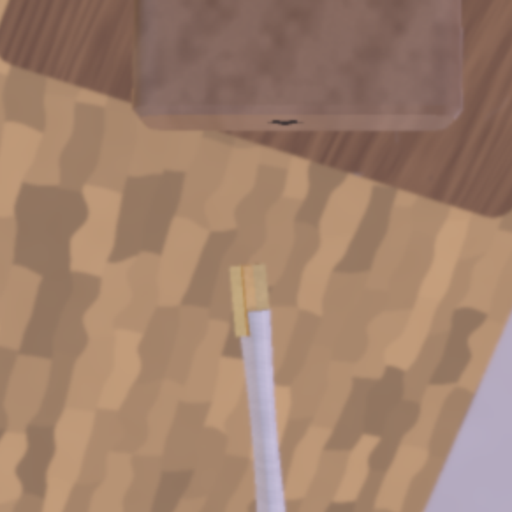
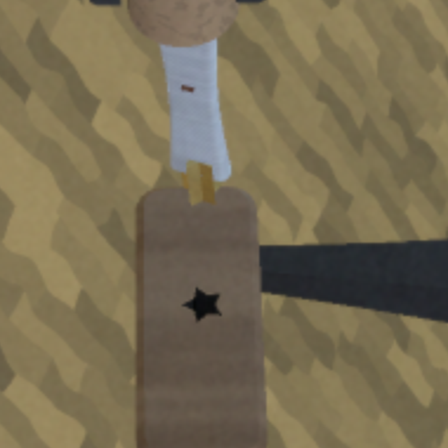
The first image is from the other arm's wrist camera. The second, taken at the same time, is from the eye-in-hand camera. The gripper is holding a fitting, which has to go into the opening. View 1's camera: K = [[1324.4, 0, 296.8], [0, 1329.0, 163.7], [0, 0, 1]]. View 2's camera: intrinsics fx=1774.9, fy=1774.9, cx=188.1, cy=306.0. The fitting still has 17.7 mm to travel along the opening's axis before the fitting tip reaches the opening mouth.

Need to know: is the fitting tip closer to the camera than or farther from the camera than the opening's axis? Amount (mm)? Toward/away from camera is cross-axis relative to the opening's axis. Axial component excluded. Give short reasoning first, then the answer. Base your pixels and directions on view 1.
View 1: tip at (249, 265), opening at (285, 122)
View 2: tip at (203, 191), opening at (203, 304)
Let g be the gap along the axis, d the offset away from view 1's camera, and s the offset to the right in view 1
s ≈ -4.4 mm
In view 1 it looks 17.5 mm out along the axis: 0.99 g + 0.15 d = 17.5
In view 2 it looks -0.2 mm across the axis (right is positive): -1.0 d + 0.01 s = -0.2
Solving: g = 17.7 mm, d = 0.2 mm
=> 0.2 mm farther
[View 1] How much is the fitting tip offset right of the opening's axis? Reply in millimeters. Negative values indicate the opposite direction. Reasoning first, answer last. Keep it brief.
Tip at (249, 265), opening at (285, 122)
Gap along the axis ≈ 17.7 mm
Pushed straight in, it lands at (249, 122)
Its miss has a component of 35.0 px left
Scale that way ≈ 8.01 px/mm
Offset = 35.0 / 8.01 = 4.4 mm
=> -4.4
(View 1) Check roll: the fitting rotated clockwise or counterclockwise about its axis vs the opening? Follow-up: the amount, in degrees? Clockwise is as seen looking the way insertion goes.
19° clockwise
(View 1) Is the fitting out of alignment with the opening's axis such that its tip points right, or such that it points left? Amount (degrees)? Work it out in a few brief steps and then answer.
Tip at (249, 265)
20 mm back along its center line: (263, 428)
If it were straight, that would be at (248, 430)
The difference has a component of 15.0 px right
At about 8.2 px/mm, that's 15.0 / 8.2 = 1.8 mm
Its tail end leans asin(1.8 / 20) = 5° that way, so its tip points left
=> 5° left
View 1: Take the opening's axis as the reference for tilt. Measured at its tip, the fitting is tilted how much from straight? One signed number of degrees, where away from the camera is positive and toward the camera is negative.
-3°
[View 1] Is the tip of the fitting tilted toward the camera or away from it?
toward
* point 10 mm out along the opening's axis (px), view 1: (284, 202)
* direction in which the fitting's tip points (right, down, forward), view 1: [-0.09, -0.99, 0.05]
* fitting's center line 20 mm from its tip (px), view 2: (193, 95)
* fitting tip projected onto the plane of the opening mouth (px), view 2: (202, 274)
